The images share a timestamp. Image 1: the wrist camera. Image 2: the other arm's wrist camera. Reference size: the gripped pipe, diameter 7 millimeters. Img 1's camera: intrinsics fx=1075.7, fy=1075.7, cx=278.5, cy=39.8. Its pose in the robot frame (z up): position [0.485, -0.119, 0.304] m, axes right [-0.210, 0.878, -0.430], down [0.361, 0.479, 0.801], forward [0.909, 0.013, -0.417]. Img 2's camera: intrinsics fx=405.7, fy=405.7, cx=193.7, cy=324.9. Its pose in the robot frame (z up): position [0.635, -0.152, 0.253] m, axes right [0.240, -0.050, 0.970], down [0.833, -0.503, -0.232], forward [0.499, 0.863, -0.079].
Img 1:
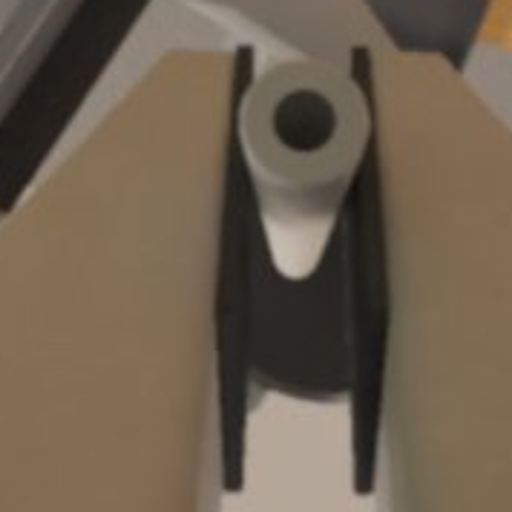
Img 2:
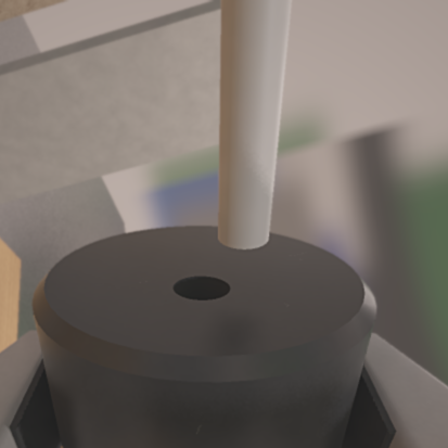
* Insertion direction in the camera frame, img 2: [-0.01, 0.86, 0.50]
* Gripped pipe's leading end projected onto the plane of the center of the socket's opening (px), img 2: (239, 285)
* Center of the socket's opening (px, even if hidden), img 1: (303, 221)
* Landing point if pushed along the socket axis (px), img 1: (291, 253)
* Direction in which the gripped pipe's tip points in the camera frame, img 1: [0.01, 0.25, 0.97]
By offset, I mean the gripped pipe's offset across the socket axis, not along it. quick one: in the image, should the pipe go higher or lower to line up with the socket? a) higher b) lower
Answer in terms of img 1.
a
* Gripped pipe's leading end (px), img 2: (243, 237)
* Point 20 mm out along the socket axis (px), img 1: (319, 223)
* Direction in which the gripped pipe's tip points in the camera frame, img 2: [0.03, 0.78, 0.62]
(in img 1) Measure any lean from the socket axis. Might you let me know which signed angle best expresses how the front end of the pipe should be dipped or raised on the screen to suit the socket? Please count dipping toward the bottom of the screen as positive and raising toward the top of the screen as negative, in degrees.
-6.0°
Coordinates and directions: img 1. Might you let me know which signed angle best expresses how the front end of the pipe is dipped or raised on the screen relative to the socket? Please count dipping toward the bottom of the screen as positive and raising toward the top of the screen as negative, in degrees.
+6.0°
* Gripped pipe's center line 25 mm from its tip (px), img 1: (296, 244)
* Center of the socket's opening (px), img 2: (201, 287)
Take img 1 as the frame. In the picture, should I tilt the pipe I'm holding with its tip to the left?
Yes
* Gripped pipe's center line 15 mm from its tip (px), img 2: (249, 118)
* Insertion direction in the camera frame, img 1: [-0.10, 0.15, 0.98]
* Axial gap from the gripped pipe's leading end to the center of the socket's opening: 0.0073 m
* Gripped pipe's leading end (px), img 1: (296, 255)
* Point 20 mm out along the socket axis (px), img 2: (204, 137)
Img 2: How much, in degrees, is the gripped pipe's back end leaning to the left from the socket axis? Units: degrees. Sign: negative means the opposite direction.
1.3
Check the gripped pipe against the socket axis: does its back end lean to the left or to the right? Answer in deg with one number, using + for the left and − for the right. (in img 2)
1.3
